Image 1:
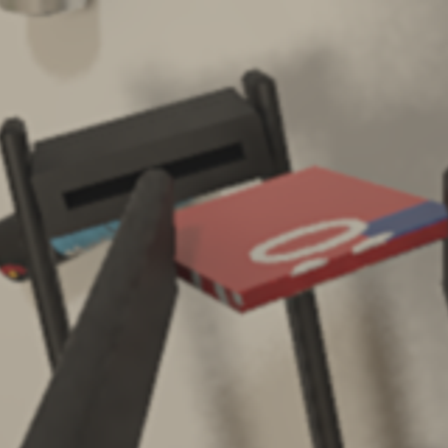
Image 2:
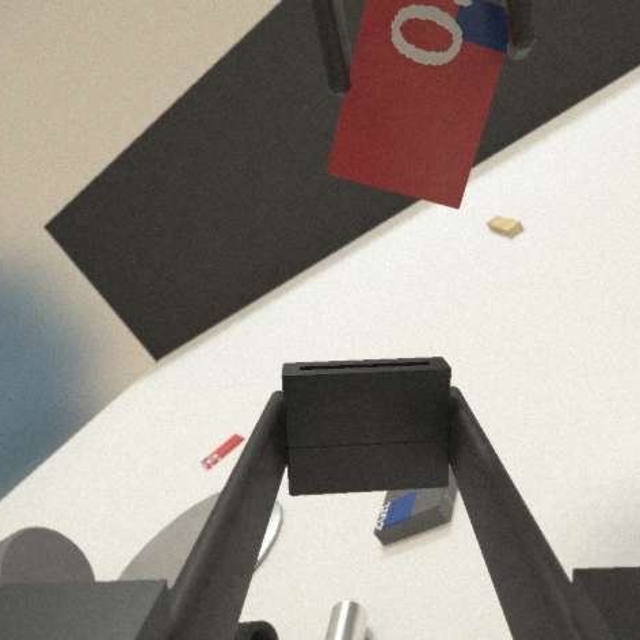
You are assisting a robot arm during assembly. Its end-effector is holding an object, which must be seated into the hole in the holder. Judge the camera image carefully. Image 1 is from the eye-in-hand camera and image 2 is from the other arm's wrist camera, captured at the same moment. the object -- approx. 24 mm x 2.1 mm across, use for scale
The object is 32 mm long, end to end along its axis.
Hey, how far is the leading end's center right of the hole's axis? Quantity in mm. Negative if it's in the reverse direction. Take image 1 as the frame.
5.1
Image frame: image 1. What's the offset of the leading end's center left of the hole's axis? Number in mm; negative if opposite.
-5.1
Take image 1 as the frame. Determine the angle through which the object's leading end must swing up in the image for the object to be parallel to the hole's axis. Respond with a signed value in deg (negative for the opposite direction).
3
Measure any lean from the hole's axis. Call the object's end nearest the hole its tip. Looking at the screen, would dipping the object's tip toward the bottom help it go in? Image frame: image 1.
No
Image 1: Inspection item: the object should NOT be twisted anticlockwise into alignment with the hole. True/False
False
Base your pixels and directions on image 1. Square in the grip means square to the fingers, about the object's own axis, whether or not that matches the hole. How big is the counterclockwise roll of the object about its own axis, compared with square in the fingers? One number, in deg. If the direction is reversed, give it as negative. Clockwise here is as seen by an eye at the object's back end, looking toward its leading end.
12
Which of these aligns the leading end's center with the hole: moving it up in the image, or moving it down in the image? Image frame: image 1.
Down
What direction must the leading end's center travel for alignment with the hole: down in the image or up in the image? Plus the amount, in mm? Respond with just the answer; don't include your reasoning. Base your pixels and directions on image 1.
Down, 2.9 mm
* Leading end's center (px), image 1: (222, 205)
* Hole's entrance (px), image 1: (154, 175)
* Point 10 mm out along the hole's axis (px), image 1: (161, 192)
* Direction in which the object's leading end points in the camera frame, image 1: [-0.45, -0.15, 0.88]
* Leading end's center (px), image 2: (393, 191)
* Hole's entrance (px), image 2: (365, 365)
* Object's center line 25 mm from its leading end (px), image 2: (433, 37)
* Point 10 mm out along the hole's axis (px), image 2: (364, 312)
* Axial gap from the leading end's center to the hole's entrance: 30.9 mm
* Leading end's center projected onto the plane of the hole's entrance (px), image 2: (394, 362)
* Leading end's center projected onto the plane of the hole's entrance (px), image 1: (192, 152)
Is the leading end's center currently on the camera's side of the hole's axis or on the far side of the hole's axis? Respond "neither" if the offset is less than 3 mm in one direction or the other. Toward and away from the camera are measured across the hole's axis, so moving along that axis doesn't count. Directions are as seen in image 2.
neither
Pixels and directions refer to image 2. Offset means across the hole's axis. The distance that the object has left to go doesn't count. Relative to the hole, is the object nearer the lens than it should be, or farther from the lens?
Farther
